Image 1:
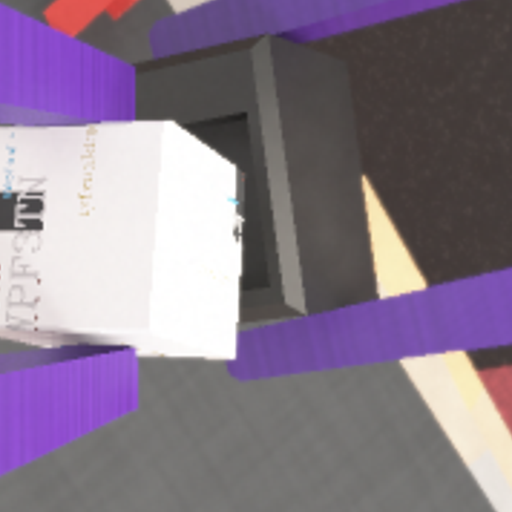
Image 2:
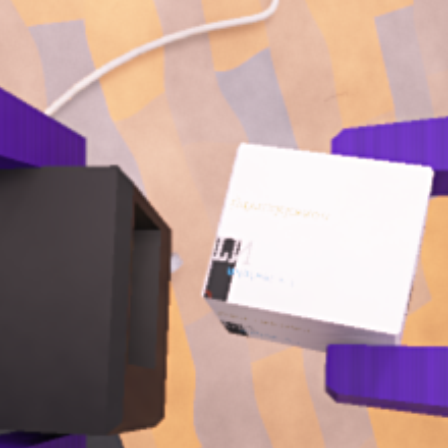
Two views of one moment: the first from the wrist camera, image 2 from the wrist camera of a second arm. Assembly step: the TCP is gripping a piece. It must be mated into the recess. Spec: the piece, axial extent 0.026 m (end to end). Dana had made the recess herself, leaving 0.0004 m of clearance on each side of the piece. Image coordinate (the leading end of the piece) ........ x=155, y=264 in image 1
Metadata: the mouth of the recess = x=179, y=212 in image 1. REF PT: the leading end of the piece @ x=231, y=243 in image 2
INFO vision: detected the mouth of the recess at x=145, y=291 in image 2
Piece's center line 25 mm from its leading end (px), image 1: x=65, y=226
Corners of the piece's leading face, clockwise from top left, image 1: x=84, y=181, x=243, y=178, x=232, y=355, x=70, y=349
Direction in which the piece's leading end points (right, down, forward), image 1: [0.37, 0.20, 0.90]
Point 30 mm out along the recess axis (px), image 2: x=350, y=295
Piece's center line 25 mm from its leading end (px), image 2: x=408, y=273
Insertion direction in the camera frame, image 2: [-0.97, -0.03, 0.25]
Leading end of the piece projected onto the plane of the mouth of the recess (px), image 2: x=145, y=243
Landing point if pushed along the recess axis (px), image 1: x=199, y=262
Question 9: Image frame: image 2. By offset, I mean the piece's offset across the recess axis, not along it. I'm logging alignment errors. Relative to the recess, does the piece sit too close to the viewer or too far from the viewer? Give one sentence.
It sits too close to the viewer.
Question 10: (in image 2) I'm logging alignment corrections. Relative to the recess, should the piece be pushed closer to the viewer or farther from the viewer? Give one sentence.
It should be pushed farther from the viewer.
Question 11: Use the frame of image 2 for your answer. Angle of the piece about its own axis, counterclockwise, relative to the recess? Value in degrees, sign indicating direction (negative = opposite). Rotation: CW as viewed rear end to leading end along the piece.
-8
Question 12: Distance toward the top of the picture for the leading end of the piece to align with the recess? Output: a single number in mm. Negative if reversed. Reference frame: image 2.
-7.3
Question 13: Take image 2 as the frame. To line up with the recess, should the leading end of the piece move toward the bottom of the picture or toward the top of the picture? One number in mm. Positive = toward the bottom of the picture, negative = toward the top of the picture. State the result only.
7.3
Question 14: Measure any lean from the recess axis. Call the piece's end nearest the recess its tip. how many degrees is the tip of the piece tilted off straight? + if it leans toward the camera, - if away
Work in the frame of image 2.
-7°
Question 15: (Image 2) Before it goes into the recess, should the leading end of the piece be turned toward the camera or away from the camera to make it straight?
toward
